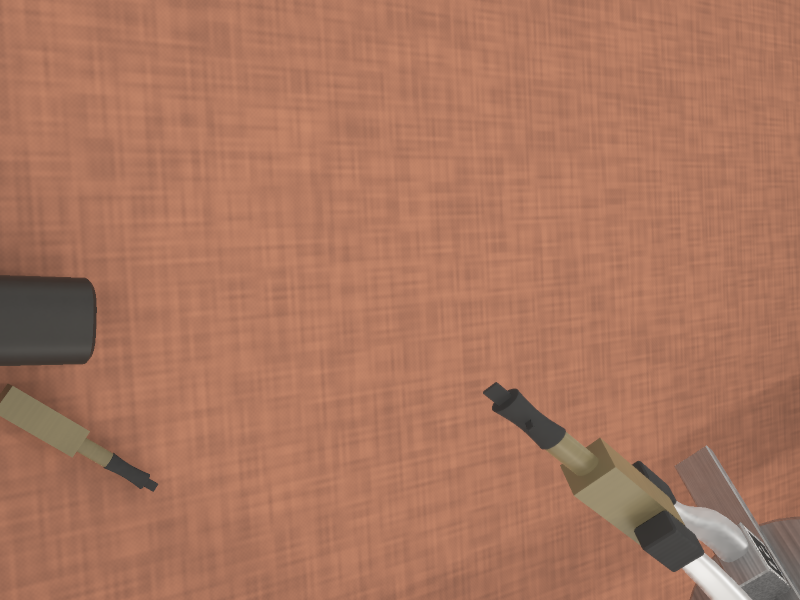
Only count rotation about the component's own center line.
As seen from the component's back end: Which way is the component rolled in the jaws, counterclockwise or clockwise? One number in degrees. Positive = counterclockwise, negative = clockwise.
-1
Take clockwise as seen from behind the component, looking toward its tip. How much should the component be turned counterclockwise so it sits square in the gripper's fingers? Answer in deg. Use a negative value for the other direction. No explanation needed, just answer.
1
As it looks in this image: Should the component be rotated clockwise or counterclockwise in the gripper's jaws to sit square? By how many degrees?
1° clockwise
